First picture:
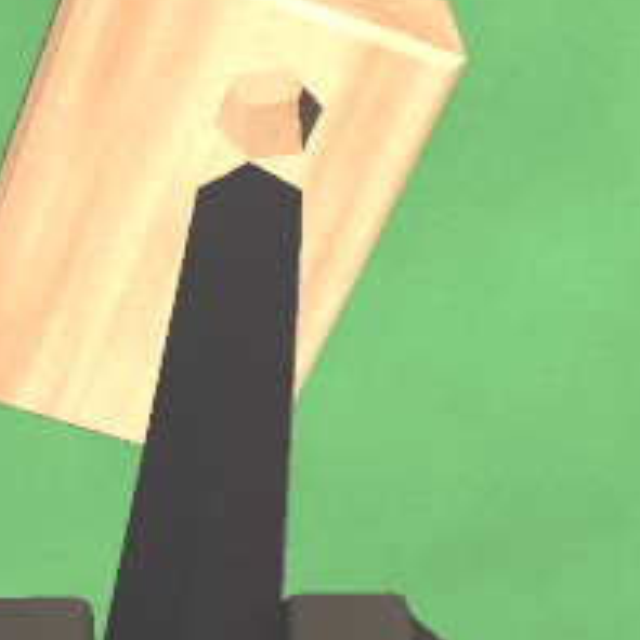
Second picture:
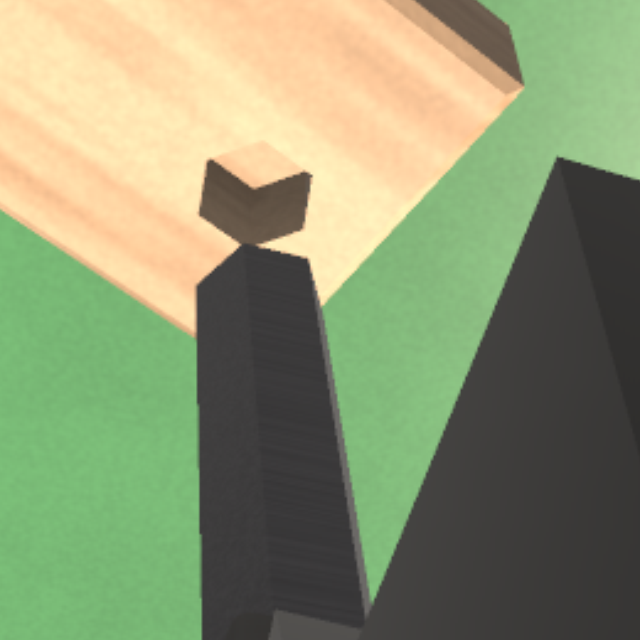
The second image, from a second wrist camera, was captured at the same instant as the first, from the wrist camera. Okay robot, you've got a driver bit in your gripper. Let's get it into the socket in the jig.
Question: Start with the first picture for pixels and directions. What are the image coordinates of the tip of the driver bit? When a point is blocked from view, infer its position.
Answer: [250, 212]
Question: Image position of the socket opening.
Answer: [267, 115]
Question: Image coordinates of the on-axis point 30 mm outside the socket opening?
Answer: [275, 309]
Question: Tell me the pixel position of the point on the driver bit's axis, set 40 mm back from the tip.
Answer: [207, 556]
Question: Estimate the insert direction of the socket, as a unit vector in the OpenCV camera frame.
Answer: [-0.02, -0.47, 0.88]
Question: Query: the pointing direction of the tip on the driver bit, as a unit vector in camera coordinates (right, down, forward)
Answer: [0.04, -0.40, 0.92]
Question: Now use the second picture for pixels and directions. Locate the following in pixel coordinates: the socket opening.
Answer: [254, 195]
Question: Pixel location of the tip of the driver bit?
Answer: [259, 296]
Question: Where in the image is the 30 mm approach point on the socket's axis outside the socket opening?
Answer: [231, 410]
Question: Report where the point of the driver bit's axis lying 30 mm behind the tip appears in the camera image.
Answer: [285, 569]
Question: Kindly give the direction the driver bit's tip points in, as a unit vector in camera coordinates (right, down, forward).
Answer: [-0.11, -0.44, 0.89]
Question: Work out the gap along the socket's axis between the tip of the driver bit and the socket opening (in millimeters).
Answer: 18 mm
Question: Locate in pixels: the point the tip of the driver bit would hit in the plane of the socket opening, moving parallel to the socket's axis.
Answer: [270, 180]
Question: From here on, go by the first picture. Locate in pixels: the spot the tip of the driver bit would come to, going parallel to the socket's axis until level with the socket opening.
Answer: [249, 107]
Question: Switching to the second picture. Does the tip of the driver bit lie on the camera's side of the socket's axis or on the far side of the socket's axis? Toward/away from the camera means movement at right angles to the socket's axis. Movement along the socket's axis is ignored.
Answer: Camera's side
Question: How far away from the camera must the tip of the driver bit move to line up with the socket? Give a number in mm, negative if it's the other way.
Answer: 1
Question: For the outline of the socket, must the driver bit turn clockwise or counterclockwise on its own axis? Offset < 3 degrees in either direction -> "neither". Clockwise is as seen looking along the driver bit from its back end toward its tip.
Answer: Clockwise
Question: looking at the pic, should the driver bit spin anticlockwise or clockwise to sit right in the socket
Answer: clockwise
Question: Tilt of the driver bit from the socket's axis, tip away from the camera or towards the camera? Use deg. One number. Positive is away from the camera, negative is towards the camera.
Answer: 3
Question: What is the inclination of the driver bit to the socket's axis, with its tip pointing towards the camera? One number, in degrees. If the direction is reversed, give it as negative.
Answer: -3
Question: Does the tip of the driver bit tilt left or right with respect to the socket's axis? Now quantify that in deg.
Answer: Left, 5 degrees
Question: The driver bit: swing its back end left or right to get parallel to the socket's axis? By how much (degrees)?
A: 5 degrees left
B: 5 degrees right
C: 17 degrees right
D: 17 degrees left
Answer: A
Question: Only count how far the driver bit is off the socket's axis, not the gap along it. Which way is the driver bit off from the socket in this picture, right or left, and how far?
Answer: Right, 1 mm
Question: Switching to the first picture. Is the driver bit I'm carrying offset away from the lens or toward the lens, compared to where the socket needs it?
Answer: It's offset toward the lens.
